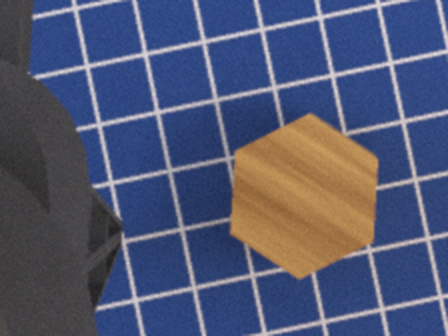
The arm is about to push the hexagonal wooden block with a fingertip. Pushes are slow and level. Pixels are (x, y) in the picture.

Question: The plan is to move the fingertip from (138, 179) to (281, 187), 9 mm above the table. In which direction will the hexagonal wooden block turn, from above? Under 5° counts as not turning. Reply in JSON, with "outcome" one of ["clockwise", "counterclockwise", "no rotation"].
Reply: {"outcome": "no rotation"}
